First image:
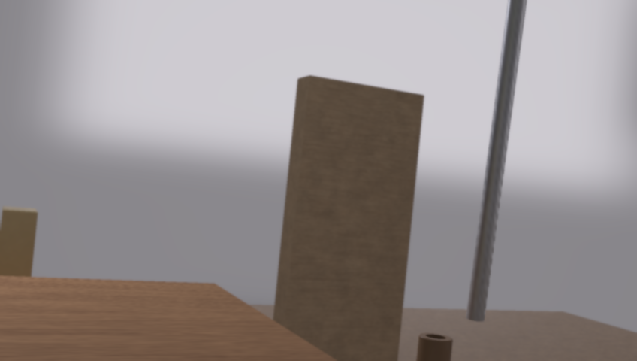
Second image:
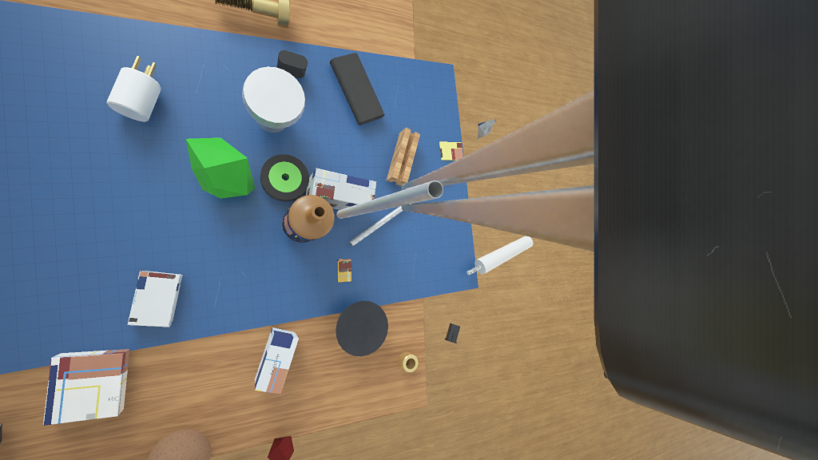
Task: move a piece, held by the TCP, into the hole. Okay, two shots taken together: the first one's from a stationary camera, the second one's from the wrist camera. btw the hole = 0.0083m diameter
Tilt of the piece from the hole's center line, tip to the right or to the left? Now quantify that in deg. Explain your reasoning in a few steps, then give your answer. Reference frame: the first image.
Tip at [475, 319]
50 mm back along its center line: [491, 197]
If it were straight, that would be at [487, 196]
The difference has a component of 3.7 px to the right
At about 2.54 px/mm, that's 3.7 / 2.54 = 1.5 mm
Its back end leans asin(1.5 / 50) = 2° that way, so its tip points to the left
Final answer: Left, 2 degrees
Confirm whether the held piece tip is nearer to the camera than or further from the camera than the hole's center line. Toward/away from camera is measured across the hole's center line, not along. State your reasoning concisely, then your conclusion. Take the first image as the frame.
The first image: tip at [475, 319], hole at [435, 336]
The second image: tip at [340, 214], hole at [319, 211]
Let g be the gap along the axis, d the offset away from the first image's camera, and s the offset to the right in the first image
s ≈ 14.7 mm
In the first image it looks 9.1 mm out along the axis: 0.98 g + 0.19 d - 0.01 s = 9.1
In the second image it looks 12.8 mm out along the axis: 0.22 g + 0.93 d + 0.29 s = 12.8
Solving: g = 8.0 mm, d = 7.3 mm
Final answer: Further
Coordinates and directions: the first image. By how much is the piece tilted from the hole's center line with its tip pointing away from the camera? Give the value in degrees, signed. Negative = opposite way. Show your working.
If it were straight, the piece would be seen about 81° from end-on
It's seen about 78° from end-on
Its back end leans 81 - 78 = 3° nearer to the camera, so its tip points further from the camera
Final answer: 3
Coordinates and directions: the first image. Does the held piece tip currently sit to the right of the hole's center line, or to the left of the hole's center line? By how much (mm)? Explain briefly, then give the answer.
Tip at [475, 319], hole at [435, 336]
Gap along the axis ≈ 7.9 mm
Pushed straight in, it lands at [473, 338]
Its miss has a component of 37.2 px to the right
Scale that way ≈ 2.53 px/mm
Offset = 37.2 / 2.53 = 14.7 mm
Final answer: Right, 14.7 mm
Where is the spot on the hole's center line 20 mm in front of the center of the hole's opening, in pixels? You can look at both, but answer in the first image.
[440, 287]
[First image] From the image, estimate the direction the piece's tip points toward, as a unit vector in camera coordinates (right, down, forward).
[-0.12, 0.99, 0.05]
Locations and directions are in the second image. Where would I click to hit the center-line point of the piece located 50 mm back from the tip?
[357, 210]
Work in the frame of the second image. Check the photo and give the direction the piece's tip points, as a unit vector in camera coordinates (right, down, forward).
[-0.41, 0.02, 0.91]
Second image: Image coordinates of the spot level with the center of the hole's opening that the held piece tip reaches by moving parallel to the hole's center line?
[338, 215]
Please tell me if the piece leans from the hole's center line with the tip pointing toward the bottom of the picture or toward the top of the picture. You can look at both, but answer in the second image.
Up
